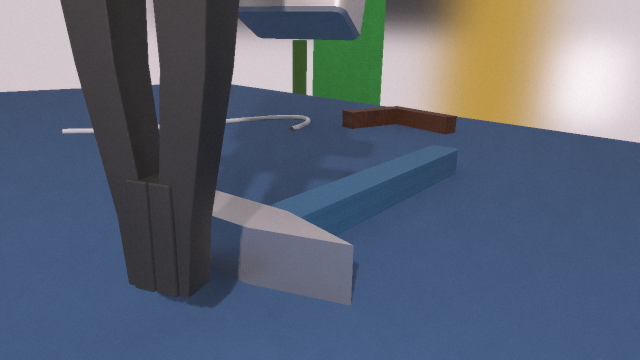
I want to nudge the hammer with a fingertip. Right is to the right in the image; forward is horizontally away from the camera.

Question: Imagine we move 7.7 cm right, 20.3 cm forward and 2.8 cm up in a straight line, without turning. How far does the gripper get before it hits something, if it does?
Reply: About 3.3 cm
